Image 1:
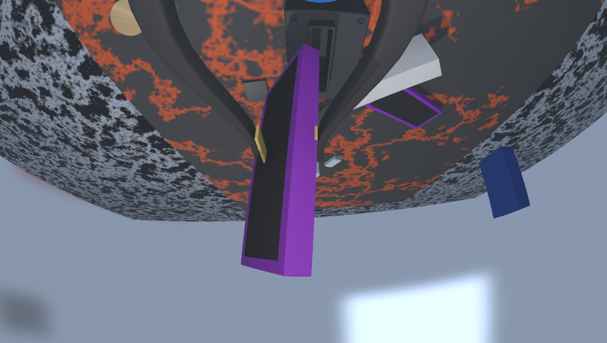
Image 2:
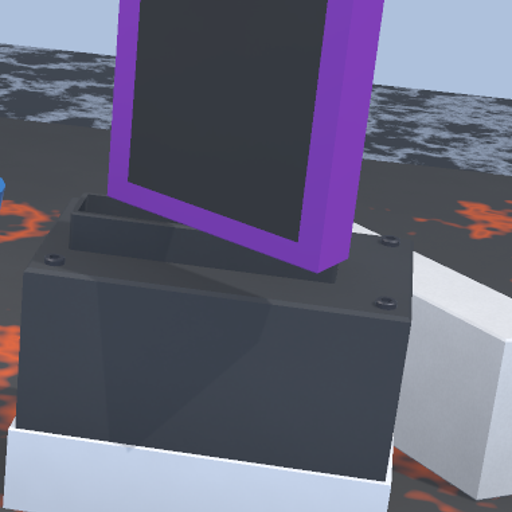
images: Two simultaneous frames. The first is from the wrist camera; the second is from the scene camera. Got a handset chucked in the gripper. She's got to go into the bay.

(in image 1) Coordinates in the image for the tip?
[289, 74]
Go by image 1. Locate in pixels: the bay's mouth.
[319, 64]
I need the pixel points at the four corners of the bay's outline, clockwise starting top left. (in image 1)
[311, 28], [333, 29], [325, 92], [309, 91]
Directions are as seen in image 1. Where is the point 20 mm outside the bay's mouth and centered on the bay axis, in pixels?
[321, 84]
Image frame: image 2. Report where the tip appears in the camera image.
[223, 227]
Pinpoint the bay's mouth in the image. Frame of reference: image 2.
[208, 218]
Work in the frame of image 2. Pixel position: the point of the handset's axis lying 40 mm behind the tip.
[242, 35]
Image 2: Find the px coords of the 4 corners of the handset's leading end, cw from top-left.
[107, 197], [139, 185], [347, 260], [317, 274]
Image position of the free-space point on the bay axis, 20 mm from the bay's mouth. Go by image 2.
[217, 128]
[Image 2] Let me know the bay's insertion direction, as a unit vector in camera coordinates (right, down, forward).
[-0.07, 0.90, 0.43]
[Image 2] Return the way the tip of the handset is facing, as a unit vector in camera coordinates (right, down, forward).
[-0.06, 0.88, 0.47]
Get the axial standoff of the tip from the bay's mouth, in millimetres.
5.1 mm
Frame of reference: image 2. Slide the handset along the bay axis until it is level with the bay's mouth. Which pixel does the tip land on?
[220, 250]
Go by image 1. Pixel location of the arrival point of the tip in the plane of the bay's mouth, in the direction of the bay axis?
[290, 69]
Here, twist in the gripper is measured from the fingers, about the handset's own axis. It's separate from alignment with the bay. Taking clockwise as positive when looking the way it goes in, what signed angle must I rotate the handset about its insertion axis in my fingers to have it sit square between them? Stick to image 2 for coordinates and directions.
-30°
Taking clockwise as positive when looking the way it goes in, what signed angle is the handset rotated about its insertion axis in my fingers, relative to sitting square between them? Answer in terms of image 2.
30°
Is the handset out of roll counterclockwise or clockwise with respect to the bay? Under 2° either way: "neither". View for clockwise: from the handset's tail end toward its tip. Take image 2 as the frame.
Clockwise
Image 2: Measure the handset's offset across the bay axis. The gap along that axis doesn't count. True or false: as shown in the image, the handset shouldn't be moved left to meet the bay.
False
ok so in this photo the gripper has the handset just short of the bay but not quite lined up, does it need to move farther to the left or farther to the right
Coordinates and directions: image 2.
farther to the left
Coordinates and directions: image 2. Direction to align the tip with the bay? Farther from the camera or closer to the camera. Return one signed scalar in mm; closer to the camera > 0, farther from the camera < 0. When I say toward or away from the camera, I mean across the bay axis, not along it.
-20.0
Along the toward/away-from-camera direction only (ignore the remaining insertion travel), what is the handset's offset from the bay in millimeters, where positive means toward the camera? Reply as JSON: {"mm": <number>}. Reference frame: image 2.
{"mm": 20.0}
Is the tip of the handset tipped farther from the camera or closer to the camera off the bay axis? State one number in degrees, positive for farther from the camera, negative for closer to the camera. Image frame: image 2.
3
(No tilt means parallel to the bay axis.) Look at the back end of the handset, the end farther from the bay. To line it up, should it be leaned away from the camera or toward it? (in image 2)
Away
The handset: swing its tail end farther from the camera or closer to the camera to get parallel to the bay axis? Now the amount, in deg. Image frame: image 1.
0°
